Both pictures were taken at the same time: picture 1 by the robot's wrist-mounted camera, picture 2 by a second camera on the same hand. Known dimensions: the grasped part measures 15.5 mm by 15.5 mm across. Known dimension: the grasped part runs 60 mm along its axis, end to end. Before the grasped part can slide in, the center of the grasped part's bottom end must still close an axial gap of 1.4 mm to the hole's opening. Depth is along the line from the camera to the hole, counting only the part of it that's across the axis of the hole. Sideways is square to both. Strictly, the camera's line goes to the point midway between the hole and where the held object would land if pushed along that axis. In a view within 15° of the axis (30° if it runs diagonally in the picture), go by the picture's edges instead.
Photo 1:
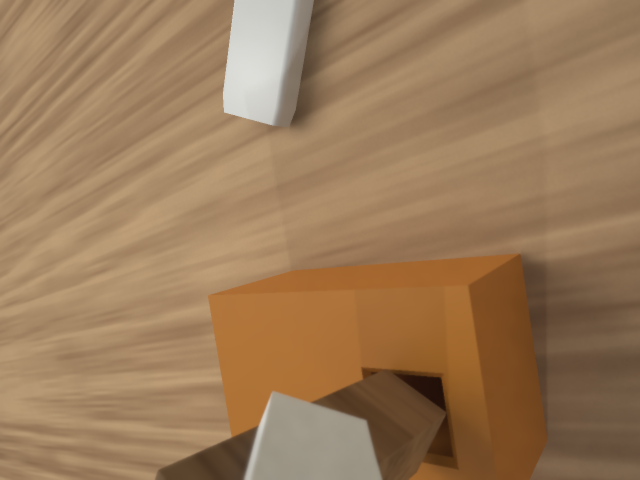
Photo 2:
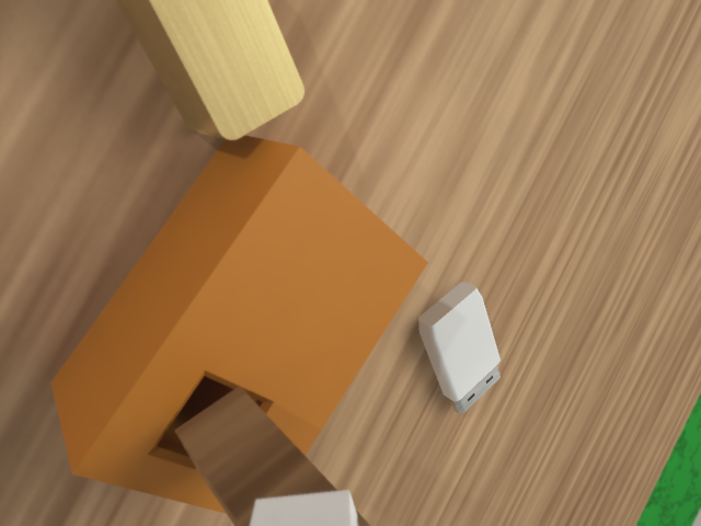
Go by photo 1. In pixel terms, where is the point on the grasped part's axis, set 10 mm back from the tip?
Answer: (380, 433)
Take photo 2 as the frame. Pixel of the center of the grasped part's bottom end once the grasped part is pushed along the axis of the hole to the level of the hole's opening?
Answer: (215, 425)
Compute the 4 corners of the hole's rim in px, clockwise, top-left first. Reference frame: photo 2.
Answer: (206, 378), (265, 405), (222, 470), (158, 450)
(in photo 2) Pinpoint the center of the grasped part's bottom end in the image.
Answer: (217, 428)
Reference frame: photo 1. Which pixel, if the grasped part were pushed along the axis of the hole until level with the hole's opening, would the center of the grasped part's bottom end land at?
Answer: (405, 415)
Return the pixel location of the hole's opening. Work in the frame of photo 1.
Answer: (407, 415)
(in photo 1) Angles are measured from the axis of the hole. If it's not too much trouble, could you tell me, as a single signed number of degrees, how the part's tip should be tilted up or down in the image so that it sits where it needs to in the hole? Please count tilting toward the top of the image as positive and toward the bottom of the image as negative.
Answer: +5°
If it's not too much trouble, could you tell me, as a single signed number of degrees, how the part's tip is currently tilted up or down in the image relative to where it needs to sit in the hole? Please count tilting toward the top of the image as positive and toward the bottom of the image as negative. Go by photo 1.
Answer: -5°
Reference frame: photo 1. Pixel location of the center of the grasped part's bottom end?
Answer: (403, 418)
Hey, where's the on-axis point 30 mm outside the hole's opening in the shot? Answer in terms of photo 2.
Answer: (274, 513)
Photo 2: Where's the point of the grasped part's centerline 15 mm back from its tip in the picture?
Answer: (251, 470)
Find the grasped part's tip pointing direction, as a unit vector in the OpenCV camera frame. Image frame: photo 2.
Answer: [-0.63, -0.33, 0.70]
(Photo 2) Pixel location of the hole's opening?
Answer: (214, 426)
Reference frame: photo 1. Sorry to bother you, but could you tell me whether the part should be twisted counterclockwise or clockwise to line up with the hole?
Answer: Counterclockwise
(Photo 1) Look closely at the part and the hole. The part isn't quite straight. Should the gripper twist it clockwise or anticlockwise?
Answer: anticlockwise
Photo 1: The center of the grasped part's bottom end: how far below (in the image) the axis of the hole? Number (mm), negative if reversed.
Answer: -0.2
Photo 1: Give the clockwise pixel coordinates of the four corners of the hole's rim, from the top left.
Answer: (367, 374), (438, 380), (450, 461), (379, 447)
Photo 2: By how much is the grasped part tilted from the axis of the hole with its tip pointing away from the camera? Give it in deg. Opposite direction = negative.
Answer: -7
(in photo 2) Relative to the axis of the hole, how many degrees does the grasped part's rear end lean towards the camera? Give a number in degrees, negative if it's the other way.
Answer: -7
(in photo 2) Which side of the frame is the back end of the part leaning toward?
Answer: Right
